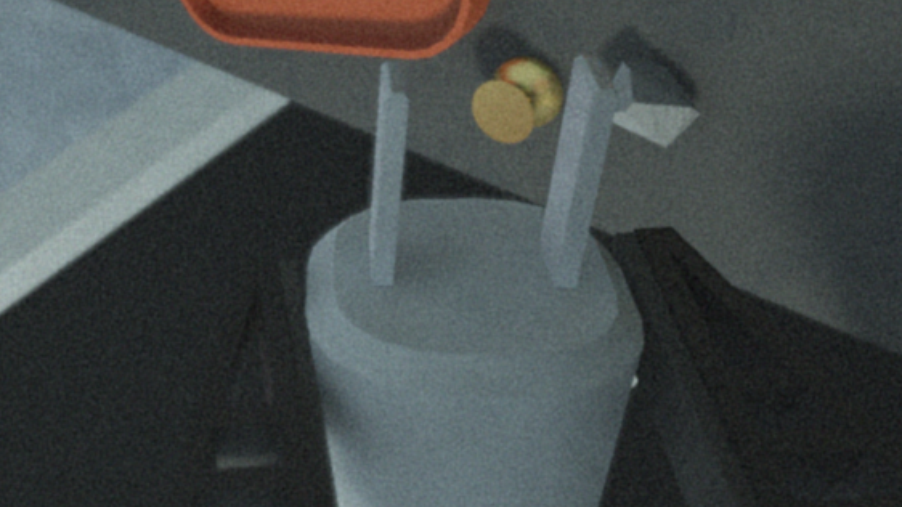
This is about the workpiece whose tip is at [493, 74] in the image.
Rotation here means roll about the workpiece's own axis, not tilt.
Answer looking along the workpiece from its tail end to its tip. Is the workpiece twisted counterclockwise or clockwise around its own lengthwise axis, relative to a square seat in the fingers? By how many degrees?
counterclockwise, 9.0°
